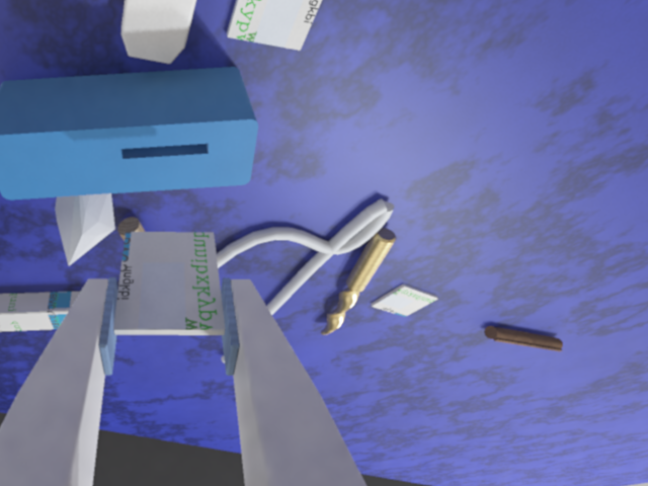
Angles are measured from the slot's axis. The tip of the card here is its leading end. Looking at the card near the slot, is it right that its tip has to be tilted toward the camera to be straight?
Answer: Yes
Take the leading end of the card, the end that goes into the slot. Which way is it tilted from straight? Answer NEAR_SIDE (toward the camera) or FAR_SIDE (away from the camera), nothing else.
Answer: FAR_SIDE
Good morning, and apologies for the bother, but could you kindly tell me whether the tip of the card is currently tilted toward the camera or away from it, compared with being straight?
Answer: Away
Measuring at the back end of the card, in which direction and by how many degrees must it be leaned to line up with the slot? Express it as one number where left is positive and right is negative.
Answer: -3°
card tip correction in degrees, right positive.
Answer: -3
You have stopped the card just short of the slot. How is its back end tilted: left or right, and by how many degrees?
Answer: Left, 3°
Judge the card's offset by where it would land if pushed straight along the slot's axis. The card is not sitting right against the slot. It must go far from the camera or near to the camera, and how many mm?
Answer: Near to the camera, by 10.0 mm.
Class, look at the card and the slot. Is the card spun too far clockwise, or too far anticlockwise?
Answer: clockwise
